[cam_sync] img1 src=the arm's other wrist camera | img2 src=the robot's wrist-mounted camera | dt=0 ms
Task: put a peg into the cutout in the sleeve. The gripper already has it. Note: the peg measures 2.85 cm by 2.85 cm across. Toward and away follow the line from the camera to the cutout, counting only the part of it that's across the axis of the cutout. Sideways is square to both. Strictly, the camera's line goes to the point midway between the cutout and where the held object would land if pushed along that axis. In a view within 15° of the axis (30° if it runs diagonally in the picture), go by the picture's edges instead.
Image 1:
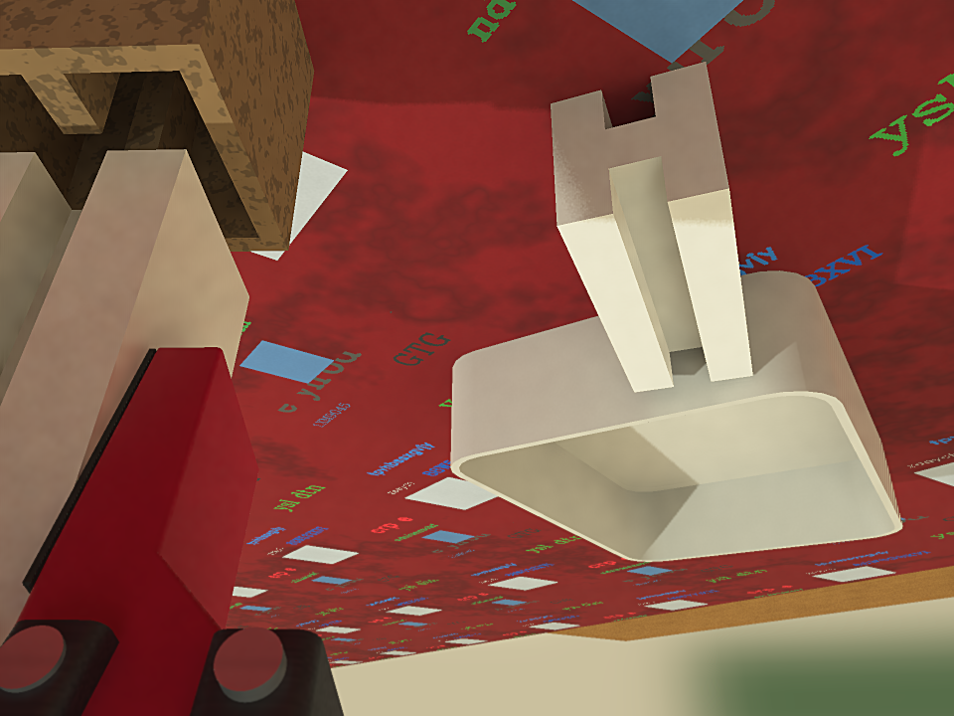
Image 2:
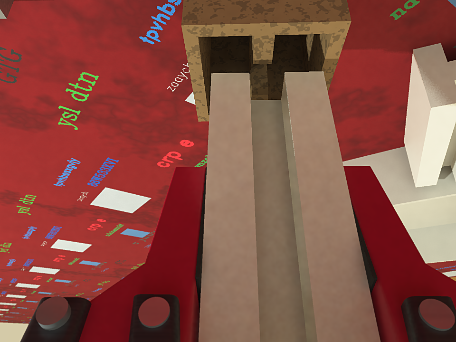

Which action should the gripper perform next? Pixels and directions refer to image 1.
Tilt the peg's rear end 4° right and 6° away from the camera, pivoting on its leading end. Shift the peg 4 mm left and 4 mm toward the camera. Then slide it straight in.
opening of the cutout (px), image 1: [106, 168]
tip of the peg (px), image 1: [119, 232]
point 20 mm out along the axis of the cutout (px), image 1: [69, 294]
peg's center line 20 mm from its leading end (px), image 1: [74, 352]
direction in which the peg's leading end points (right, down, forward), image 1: [0.01, -0.82, 0.57]
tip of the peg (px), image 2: [263, 111]
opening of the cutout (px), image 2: [261, 80]
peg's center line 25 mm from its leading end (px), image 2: [268, 185]
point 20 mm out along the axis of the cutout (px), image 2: [264, 140]
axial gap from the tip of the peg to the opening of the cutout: 7 mm
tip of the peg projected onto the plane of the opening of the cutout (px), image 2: [262, 92]
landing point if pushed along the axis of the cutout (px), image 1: [129, 193]
